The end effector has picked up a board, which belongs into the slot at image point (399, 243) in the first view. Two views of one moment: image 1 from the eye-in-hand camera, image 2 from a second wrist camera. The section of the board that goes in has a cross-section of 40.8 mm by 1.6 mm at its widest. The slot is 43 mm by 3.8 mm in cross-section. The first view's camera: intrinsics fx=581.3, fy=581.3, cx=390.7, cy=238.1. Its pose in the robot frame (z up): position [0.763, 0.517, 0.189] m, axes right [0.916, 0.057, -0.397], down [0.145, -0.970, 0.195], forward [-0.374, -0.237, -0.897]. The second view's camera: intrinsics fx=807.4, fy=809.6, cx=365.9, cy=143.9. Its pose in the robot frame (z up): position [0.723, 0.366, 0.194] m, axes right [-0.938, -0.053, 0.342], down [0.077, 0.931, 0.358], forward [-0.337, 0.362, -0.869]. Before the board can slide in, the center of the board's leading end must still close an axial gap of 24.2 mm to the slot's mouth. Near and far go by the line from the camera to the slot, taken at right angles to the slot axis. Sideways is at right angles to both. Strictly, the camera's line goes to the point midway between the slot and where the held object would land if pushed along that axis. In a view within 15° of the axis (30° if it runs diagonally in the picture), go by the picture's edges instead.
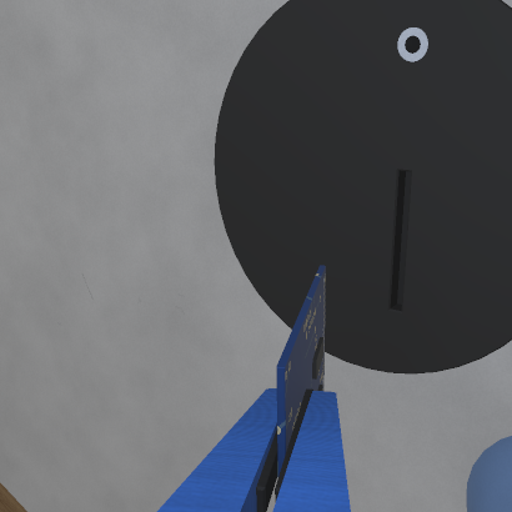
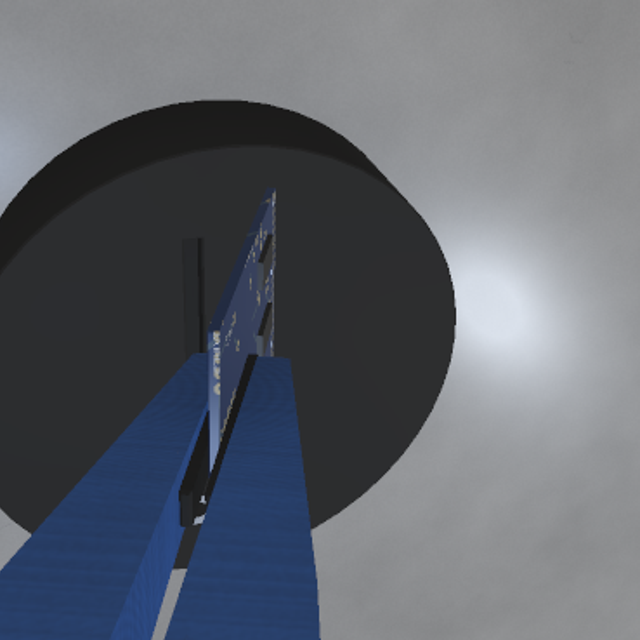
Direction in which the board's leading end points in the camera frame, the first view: [0.03, -0.30, 0.95]
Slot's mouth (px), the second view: [194, 322]
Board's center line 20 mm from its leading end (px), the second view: [254, 334]
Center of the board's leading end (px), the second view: [270, 282]
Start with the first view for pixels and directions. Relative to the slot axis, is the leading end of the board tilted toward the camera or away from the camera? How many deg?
Away, 15°
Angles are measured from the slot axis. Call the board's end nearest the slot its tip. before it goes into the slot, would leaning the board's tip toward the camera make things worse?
no
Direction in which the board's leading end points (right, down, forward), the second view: [0.03, -0.30, 0.95]
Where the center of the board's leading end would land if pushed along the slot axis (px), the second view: [245, 228]
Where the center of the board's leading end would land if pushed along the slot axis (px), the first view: [360, 307]
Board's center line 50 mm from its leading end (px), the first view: [285, 449]
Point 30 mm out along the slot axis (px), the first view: [354, 266]
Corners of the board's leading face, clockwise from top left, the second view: [267, 187], [275, 188], [273, 370], [265, 369]
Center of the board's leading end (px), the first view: [322, 334]
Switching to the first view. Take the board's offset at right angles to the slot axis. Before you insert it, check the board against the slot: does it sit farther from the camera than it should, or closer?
Farther
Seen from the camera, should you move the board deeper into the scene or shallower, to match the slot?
Shallower
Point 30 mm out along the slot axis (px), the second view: [218, 404]
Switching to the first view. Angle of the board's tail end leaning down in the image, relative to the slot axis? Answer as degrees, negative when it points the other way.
+16
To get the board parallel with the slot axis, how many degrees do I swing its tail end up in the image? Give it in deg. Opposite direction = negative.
+16
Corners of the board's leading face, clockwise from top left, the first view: [319, 265], [325, 266], [324, 397], [318, 397]
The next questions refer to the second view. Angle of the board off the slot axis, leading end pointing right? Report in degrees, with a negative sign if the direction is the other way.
+20
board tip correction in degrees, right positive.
-20
